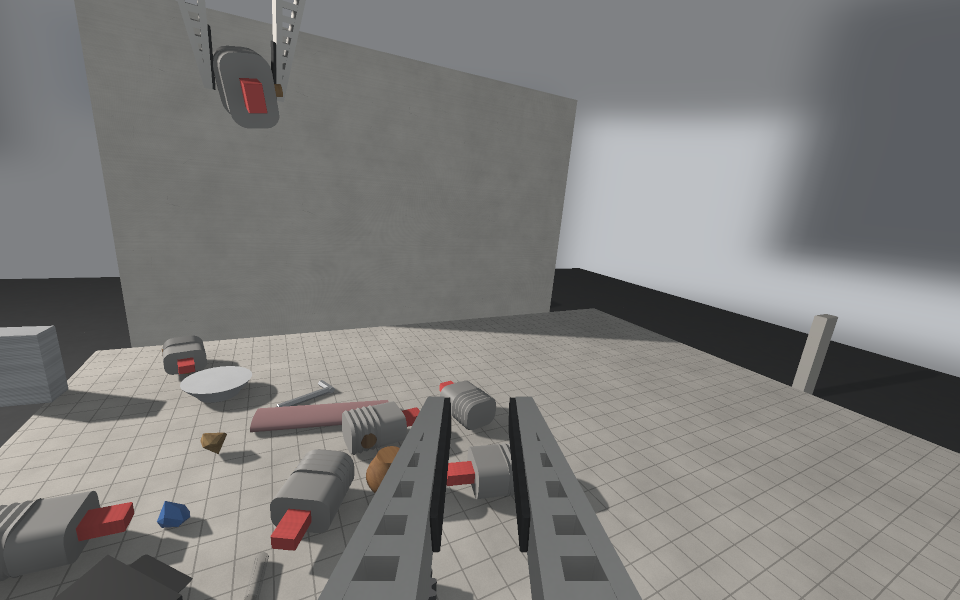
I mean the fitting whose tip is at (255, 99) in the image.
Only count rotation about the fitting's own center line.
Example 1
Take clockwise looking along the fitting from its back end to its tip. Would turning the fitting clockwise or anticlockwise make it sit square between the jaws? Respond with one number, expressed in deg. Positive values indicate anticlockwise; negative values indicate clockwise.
9.1
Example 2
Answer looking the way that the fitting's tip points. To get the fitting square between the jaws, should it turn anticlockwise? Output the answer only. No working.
Yes
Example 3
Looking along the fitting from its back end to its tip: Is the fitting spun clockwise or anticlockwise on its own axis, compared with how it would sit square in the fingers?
Clockwise
